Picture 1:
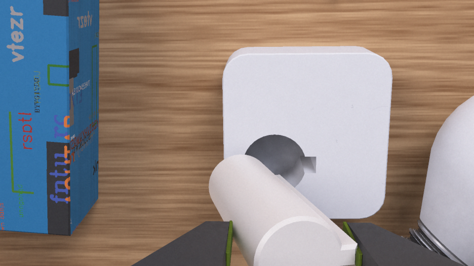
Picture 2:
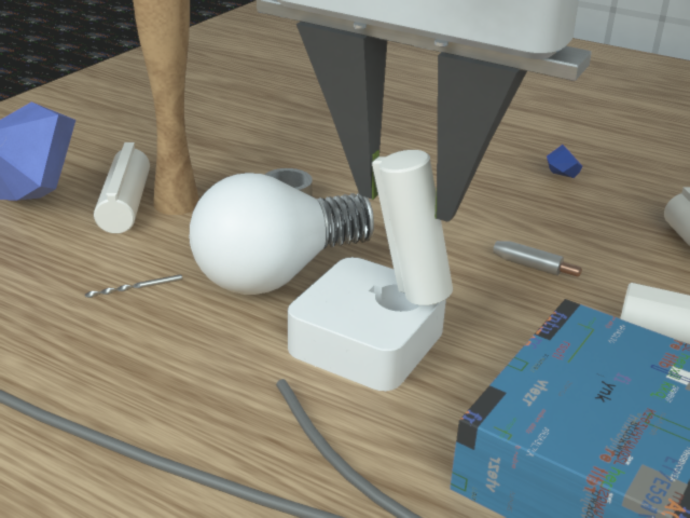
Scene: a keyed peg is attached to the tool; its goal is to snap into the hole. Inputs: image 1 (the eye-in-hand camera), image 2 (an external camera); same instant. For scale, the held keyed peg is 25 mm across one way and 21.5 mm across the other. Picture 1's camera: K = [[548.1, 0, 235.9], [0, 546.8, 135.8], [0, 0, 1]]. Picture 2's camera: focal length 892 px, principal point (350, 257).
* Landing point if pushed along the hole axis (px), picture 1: (239, 181)
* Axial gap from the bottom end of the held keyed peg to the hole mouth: 3 mm
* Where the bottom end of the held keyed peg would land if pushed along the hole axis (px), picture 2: (428, 299)
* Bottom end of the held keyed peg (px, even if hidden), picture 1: (239, 184)
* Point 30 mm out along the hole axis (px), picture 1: (278, 196)
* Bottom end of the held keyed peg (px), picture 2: (429, 293)
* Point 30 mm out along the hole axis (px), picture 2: (403, 240)
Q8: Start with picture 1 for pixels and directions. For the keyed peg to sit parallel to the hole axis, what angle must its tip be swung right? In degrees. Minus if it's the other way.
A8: 14
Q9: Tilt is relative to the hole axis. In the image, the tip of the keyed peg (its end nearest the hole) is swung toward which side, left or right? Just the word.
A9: left
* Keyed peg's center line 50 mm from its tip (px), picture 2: (410, 194)
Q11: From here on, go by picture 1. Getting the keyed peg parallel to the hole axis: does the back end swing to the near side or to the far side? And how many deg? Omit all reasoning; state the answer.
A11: Far side, 4°
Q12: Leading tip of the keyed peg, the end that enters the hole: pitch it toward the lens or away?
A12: Toward the lens
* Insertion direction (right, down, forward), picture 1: [0.03, -0.26, 0.97]
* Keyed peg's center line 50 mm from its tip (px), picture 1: (280, 236)
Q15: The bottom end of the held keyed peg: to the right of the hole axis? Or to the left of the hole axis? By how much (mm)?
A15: Left, 12 mm
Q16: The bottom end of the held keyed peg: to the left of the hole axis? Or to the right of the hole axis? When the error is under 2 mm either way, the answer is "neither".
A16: Left
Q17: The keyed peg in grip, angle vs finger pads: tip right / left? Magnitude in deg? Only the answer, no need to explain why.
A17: Left, 14°
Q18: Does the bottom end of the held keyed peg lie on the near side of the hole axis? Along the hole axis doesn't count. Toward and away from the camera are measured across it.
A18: No
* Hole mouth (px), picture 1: (274, 165)
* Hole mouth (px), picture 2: (399, 297)
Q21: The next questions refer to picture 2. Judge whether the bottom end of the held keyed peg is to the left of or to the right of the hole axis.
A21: Right
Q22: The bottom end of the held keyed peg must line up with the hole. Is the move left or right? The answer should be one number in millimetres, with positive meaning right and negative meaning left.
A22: -14
